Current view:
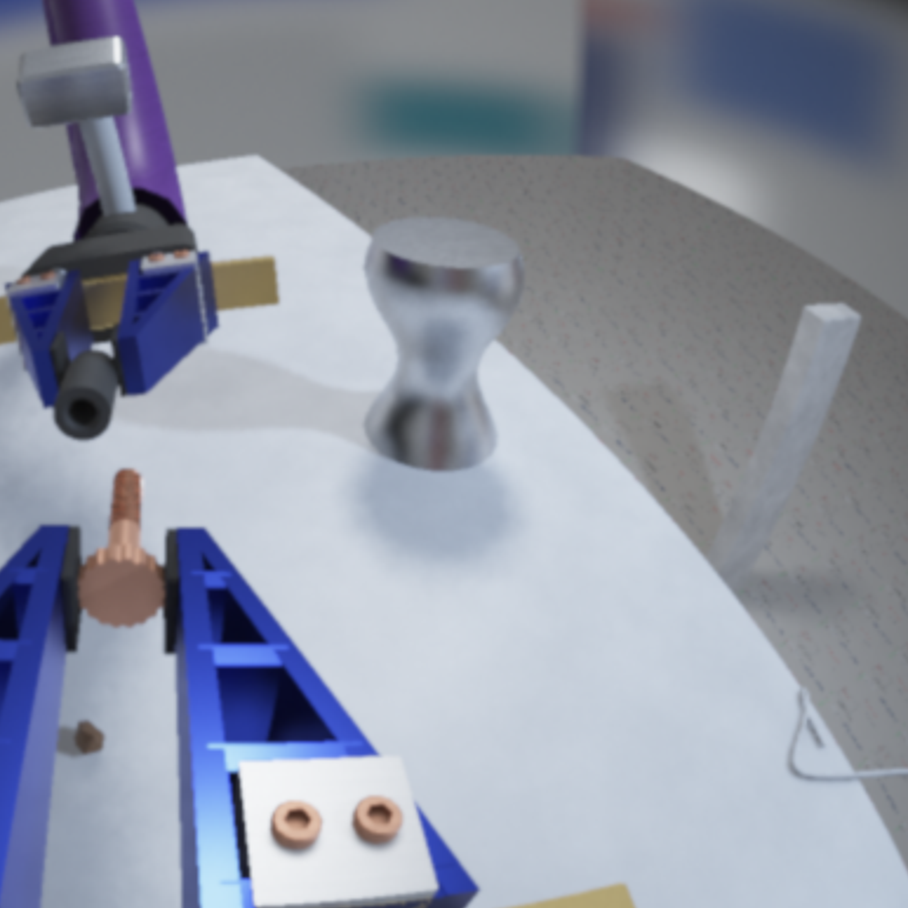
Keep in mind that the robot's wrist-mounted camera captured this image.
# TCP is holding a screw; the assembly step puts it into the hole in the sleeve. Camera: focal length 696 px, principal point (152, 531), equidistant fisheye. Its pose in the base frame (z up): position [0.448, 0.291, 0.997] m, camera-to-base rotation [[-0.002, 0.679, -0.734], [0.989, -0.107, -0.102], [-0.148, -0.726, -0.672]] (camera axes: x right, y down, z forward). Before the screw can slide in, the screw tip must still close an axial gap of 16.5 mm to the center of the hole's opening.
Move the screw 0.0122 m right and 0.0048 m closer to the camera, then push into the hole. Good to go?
No. That move goes the wrong way. Move the screw 0.0122 m left and 0.0048 m closer to the camera. Then guide it straight in.
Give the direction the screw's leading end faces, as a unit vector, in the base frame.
[-0.99, -0.03, -0.15]
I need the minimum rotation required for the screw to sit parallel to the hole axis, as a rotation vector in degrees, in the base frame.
[0, -1, -2]
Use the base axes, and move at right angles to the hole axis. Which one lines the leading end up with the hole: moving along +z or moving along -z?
+z
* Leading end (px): (127, 479)
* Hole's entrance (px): (82, 414)
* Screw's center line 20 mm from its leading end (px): (124, 534)
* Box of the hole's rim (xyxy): [67, 400, 96, 427]
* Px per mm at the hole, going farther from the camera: 4.1
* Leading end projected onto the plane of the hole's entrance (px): (132, 443)
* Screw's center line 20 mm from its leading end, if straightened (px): (121, 533)
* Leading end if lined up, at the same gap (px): (72, 447)
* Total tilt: 2°
